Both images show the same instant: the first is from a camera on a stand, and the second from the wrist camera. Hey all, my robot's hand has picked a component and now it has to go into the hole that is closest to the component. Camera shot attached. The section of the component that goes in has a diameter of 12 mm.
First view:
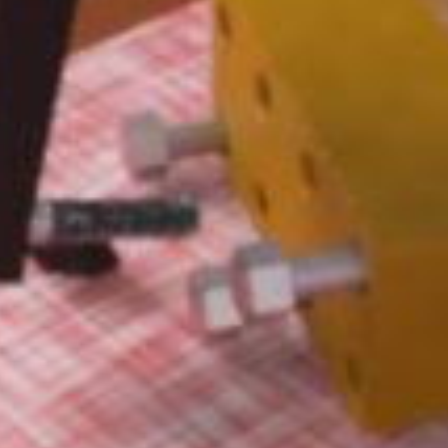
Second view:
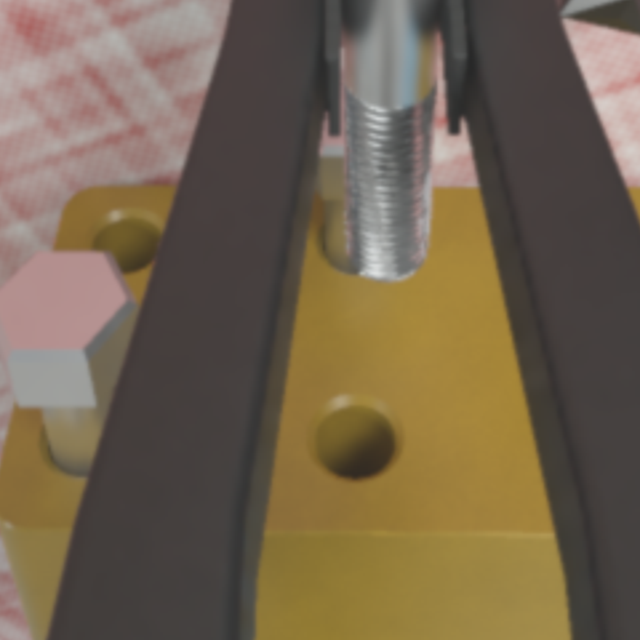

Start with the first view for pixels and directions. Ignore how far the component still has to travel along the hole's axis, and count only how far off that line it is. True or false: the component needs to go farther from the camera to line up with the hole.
False
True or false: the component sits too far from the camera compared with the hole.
True
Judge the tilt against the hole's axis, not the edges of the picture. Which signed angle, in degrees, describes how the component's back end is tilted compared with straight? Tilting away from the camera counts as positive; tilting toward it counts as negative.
-6°
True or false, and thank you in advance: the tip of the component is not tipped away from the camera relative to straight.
False
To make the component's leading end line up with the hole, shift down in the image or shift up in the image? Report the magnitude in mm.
5.5 mm up
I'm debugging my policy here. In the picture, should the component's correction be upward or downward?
Upward
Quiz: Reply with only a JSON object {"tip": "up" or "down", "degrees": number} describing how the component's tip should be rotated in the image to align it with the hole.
{"tip": "up", "degrees": 8}
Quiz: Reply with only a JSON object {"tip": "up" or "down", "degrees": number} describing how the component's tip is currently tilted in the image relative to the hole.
{"tip": "down", "degrees": 8}
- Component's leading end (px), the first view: (194, 217)
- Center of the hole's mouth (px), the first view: (308, 177)
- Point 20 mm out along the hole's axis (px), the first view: (237, 189)
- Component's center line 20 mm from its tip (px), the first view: (123, 219)
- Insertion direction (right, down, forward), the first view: [0.96, -0.18, 0.21]
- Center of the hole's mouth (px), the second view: (355, 436)
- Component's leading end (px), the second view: (387, 247)
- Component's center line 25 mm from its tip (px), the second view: (388, 147)
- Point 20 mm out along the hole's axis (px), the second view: (353, 355)
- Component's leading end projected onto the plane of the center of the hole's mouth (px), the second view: (387, 377)
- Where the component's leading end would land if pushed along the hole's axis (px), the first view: (301, 199)
